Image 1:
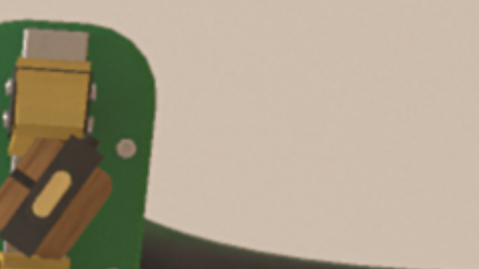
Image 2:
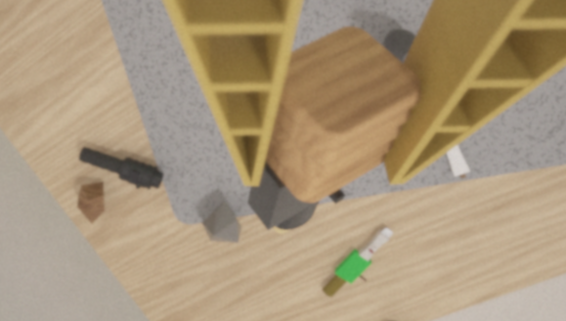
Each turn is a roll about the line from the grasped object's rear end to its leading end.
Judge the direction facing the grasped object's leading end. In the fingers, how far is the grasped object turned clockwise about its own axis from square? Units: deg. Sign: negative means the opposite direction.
30

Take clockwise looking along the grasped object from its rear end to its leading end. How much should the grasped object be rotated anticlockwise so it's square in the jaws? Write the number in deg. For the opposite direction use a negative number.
-30

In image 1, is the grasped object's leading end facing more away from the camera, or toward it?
Toward
